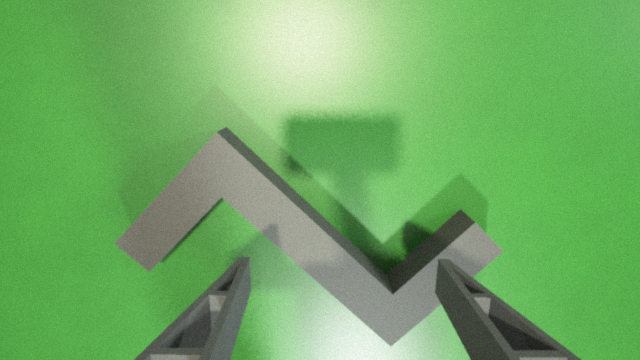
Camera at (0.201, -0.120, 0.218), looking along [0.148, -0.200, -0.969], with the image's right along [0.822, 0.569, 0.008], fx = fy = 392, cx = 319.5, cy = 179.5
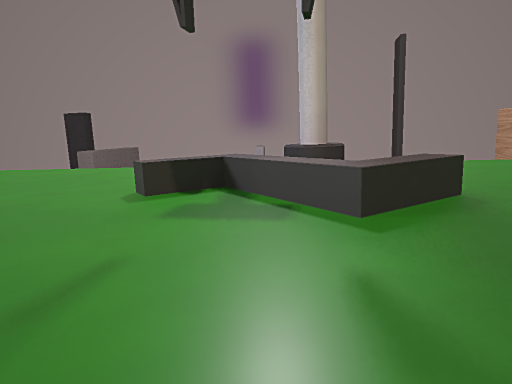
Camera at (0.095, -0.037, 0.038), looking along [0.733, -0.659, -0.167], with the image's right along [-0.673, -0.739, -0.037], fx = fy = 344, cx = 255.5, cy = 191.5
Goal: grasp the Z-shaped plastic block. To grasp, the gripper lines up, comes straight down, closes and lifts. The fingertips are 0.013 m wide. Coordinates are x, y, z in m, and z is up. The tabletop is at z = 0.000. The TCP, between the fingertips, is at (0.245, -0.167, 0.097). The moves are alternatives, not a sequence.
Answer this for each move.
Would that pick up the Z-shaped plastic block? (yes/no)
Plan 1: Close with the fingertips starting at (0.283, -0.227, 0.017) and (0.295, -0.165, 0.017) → yes
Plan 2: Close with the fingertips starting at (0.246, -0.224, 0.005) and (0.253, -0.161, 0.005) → yes
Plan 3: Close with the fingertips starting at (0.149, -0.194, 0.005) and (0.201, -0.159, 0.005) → no
